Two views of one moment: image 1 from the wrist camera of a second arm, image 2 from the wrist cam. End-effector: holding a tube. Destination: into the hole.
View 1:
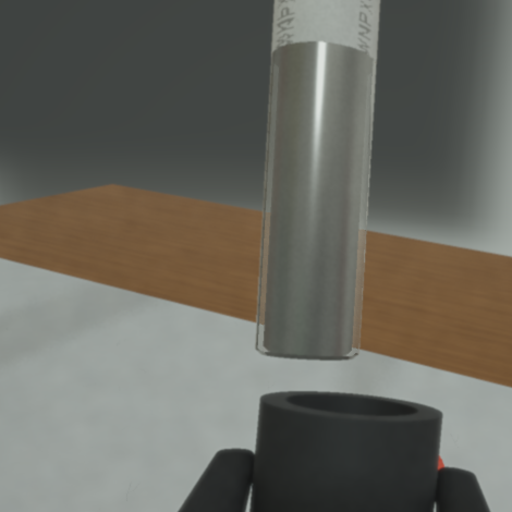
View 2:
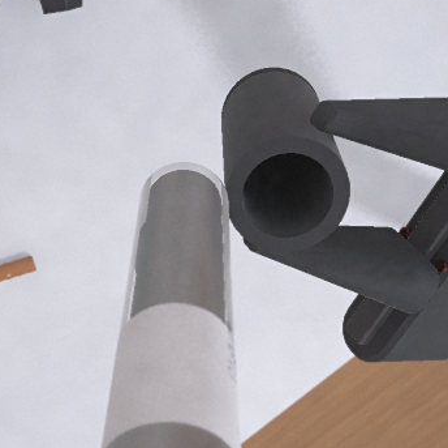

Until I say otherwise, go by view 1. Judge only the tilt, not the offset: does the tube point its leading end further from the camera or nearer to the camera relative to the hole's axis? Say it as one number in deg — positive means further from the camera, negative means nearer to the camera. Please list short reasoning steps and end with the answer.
If it were straight, the tube would be seen about 86° from end-on
It's seen about 85° from end-on
Its back end leans 86 - 85 = 1° nearer to the camera, so its leading end points further from the camera
Final answer: +1
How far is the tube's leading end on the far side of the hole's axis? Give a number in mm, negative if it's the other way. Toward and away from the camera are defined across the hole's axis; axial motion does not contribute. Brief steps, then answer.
View 1: leading end at (307, 355), hole at (351, 404)
View 2: leading end at (184, 201), hole at (287, 196)
Let g be the gap along the axis, d the offset away from view 1's camera, and s the offset to the right in view 1
s ≈ -9.8 mm
In view 1 it looks 9.8 mm out along the axis: 0.99 g + 0.13 d + 0.01 s = 9.8
In view 2 it looks -26.4 mm across the axis (right is positive): -0.79 d + 0.62 s = -26.4
Solving: g = 6.6 mm, d = 25.7 mm
Final answer: +25.7
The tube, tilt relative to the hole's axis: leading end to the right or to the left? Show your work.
Leading end at (307, 355)
50 mm back along its center line: (320, 130)
If it were straight, that would be at (327, 132)
The difference has a component of 7.8 px to the left
At about 4.52 px/mm, that's 7.8 / 4.52 = 1.7 mm
Its back end leans asin(1.7 / 50) = 2° that way, so its leading end points to the right
Final answer: Right
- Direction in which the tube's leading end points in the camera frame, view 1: [-0.06, 1.00, 0.01]
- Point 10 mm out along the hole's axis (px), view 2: (290, 212)
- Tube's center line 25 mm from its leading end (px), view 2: (181, 249)
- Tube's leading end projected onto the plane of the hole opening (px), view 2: (184, 191)
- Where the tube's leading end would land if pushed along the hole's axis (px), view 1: (304, 384)
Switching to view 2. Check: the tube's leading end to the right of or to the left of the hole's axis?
Left
